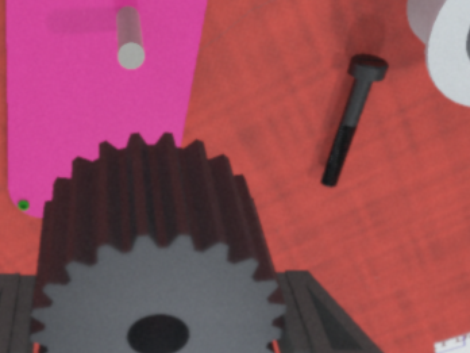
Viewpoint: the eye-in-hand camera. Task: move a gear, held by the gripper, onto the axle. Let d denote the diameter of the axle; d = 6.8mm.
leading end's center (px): (148, 227)
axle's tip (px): (131, 56)
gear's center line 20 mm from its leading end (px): (156, 315)
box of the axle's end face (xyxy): [117, 42, 144, 69]
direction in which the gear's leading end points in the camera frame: [-0.02, -0.68, 0.73]
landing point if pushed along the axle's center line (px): (131, 45)
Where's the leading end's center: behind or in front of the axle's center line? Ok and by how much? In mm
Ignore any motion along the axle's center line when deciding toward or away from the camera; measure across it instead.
in front, 3 mm
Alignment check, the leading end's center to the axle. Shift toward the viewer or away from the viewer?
away
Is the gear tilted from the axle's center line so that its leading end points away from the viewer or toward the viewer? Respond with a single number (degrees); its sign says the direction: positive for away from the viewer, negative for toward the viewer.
-2
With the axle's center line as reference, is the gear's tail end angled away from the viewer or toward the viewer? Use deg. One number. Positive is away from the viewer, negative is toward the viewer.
+2
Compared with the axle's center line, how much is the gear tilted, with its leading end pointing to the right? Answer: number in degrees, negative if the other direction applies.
0
